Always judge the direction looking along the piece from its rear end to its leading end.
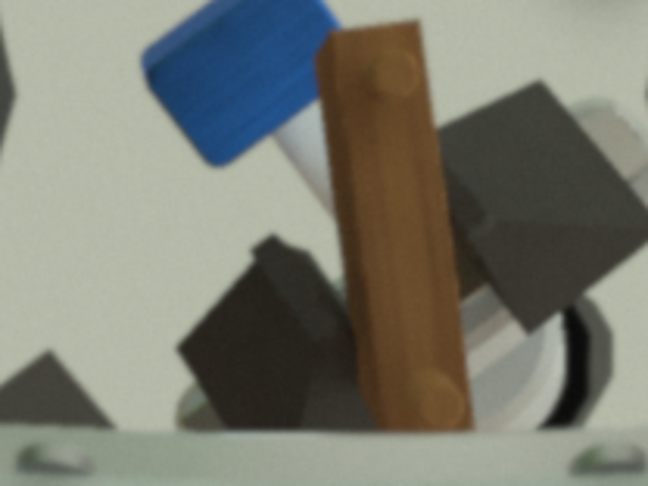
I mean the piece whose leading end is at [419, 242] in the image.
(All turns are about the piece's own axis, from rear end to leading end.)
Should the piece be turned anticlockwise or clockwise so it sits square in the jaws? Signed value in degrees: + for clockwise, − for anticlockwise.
+29
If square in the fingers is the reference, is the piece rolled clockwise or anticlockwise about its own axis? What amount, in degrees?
29° anticlockwise
